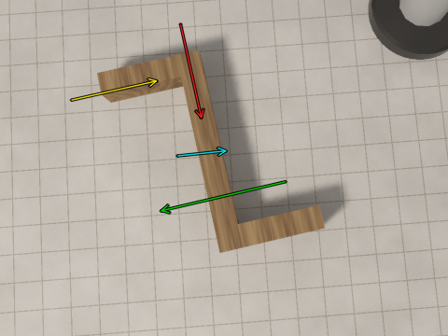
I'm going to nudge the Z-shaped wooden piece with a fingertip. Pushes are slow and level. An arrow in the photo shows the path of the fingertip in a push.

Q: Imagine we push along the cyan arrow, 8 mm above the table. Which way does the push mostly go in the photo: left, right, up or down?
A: right

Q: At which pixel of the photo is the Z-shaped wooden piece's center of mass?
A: [210, 151]

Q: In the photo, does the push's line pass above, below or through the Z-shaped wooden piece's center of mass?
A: Through it

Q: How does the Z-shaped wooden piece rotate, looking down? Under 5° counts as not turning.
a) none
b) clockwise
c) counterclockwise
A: a
